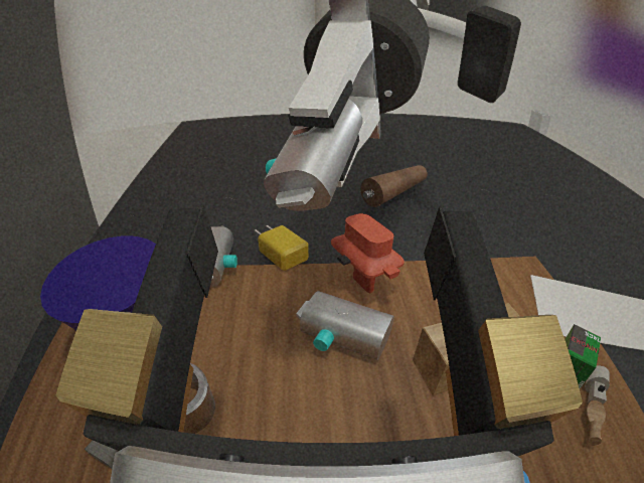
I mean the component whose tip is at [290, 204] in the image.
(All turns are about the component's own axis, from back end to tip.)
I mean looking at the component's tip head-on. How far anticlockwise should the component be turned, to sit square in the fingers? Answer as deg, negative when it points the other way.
-20.6
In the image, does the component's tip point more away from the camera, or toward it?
Toward
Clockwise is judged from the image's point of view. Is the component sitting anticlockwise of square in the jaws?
Yes
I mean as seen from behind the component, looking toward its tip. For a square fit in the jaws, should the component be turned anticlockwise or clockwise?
Anticlockwise
